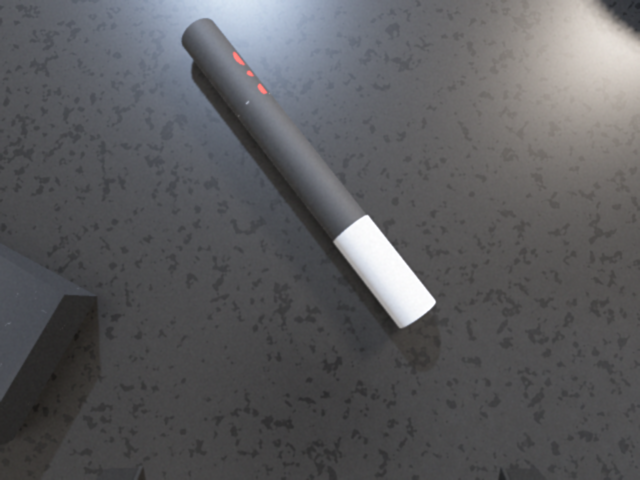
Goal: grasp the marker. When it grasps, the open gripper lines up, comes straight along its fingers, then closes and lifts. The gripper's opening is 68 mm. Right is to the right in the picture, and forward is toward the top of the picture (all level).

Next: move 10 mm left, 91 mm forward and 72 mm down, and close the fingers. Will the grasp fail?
Yes
